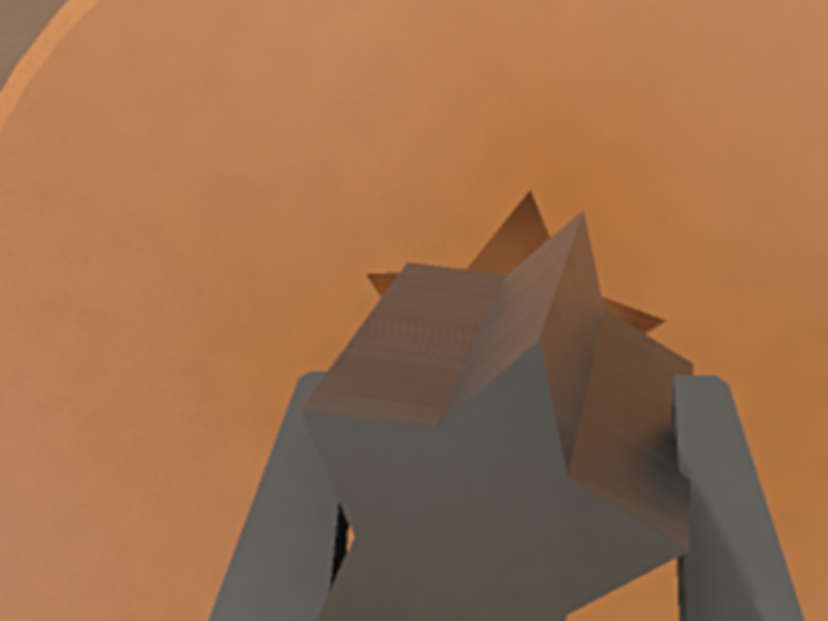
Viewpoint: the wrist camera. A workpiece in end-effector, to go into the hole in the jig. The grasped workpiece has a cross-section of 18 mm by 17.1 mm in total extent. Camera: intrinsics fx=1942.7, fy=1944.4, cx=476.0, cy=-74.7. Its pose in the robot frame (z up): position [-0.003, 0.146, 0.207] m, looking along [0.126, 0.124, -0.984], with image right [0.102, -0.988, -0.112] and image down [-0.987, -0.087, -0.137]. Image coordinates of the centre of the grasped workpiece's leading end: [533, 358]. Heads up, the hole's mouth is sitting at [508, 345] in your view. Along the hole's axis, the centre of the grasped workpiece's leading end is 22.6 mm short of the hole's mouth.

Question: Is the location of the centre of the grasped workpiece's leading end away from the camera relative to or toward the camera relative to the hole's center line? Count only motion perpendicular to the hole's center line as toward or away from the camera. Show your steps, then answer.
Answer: Tip at [533, 358], hole at [508, 345]
Gap along the axis ≈ 22.6 mm
Pushed straight in, it lands at [548, 263]
Its miss has a component of 87.4 px toward the camera
Scale that way ≈ 13.71 px/mm
Offset = 87.4 / 13.71 = 6.4 mm
=> Toward
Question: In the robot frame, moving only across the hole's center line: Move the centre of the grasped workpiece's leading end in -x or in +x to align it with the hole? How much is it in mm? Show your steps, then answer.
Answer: Move right ≈ -1.8 mm, along [-0.08, -0.99, -0.07]
Move away from the camera ≈ 6.4 mm, along [-0.97, 0.10, -0.20]
x: -1.8 × -0.08 + 6.4 × -0.97 = -6.1 mm
=> -x, 6.1 mm
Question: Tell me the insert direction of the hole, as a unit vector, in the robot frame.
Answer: [0.21, 0.06, -0.98]
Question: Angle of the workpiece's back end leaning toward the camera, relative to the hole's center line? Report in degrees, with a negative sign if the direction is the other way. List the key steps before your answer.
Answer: Tip at [533, 358]
30 mm back along its center line: [474, 532]
If it were straight, that would be at [502, 558]
The difference has a component of 19.7 px toward the camera
At about 21.83 px/mm, that's 19.7 / 21.83 = 0.9 mm
Its back end leans asin(0.9 / 30) = 2° that way, so its tip points away from the camera
=> +2
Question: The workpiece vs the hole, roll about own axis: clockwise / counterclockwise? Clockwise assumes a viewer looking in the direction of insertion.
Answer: Clockwise
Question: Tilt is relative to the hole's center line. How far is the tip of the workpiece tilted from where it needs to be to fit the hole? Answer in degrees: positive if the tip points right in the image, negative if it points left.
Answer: +3°
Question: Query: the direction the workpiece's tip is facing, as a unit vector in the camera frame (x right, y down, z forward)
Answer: [0.12, -0.04, 0.99]
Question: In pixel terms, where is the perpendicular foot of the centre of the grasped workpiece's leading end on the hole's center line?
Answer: [486, 454]
